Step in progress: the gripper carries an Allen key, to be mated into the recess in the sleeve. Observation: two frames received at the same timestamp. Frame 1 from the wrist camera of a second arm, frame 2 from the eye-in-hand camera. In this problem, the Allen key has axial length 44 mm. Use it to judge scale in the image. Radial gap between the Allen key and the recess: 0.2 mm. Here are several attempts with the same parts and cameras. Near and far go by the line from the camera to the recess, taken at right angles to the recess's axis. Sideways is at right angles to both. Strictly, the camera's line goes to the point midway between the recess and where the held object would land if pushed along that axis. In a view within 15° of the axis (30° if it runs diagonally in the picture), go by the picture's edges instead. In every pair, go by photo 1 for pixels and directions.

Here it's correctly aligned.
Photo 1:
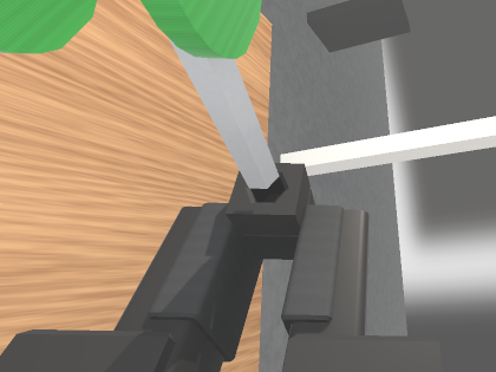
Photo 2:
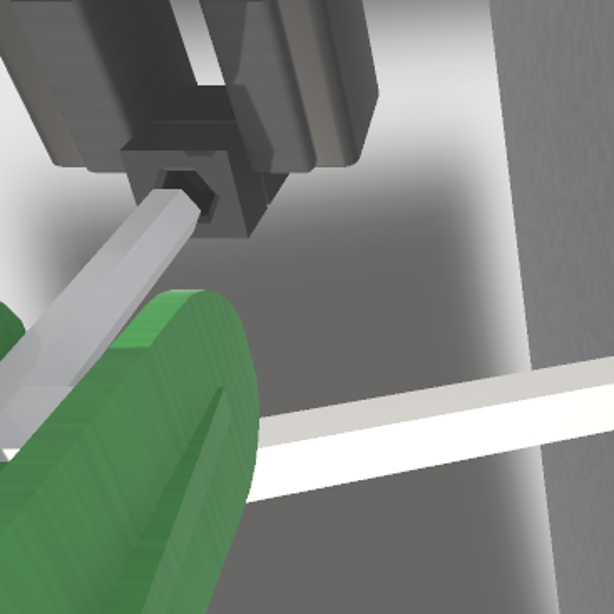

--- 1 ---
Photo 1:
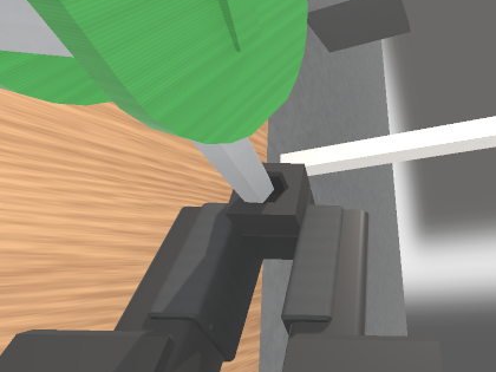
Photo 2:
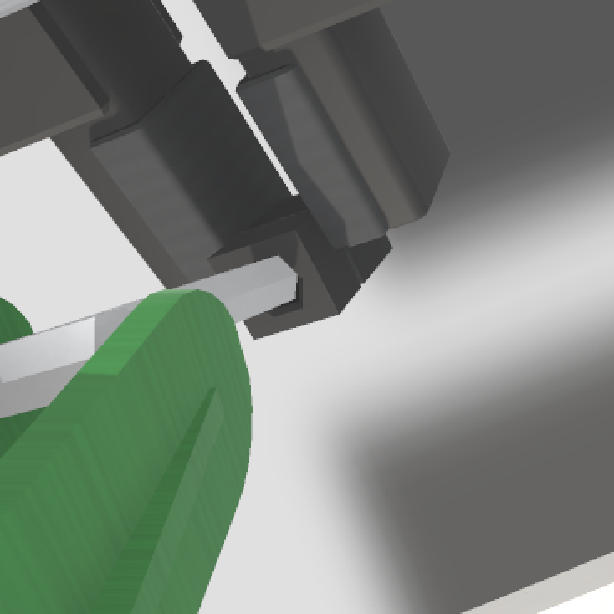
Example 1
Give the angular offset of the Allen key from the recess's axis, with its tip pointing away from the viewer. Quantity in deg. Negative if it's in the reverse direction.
14

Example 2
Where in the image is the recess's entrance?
(267, 187)

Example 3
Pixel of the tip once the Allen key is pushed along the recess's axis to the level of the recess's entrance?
(258, 191)

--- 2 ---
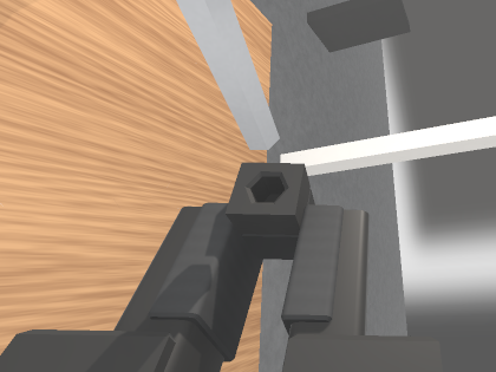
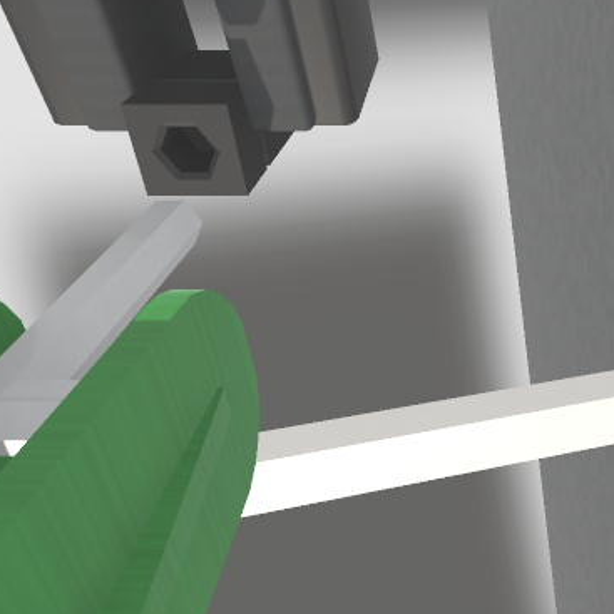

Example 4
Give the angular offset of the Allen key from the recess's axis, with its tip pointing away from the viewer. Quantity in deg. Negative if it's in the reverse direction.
2

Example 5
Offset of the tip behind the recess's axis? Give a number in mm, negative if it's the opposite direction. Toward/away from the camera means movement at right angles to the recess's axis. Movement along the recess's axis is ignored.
5.0

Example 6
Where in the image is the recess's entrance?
(267, 187)

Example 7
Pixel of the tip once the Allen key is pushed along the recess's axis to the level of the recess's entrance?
(272, 163)
